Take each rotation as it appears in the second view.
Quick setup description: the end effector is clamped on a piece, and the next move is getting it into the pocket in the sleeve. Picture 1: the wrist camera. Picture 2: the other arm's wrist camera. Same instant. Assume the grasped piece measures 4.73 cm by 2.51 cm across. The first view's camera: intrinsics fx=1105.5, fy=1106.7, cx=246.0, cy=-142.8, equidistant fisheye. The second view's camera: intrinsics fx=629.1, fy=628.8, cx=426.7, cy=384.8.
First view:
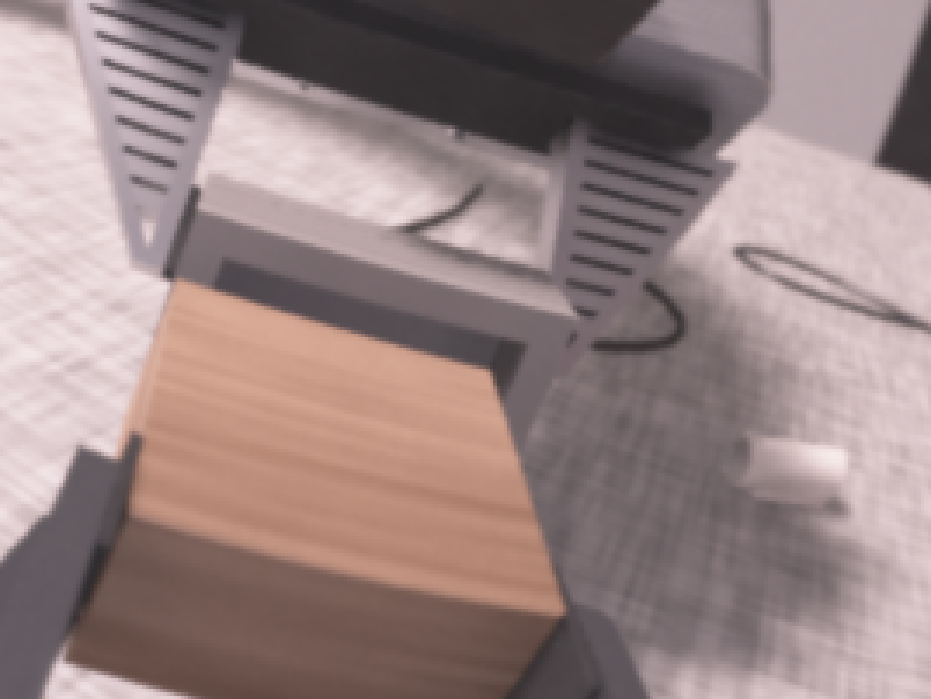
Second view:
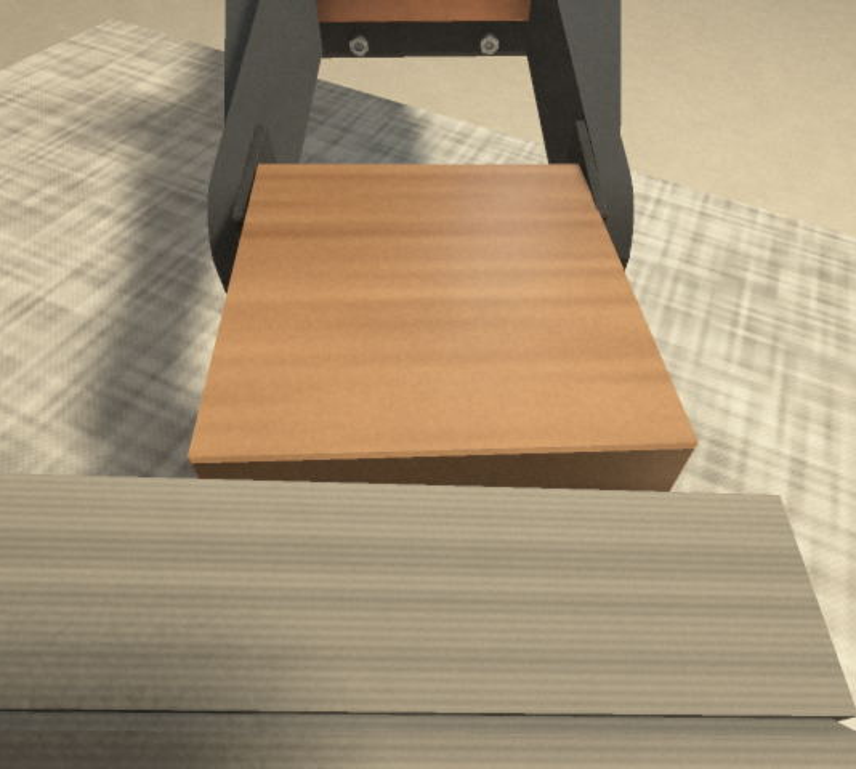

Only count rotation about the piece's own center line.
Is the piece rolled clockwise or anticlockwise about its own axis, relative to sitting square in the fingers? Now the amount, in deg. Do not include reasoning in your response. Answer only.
2 deg clockwise

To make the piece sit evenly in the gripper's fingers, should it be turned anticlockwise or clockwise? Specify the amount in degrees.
2 deg anticlockwise

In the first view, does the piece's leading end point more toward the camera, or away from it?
away
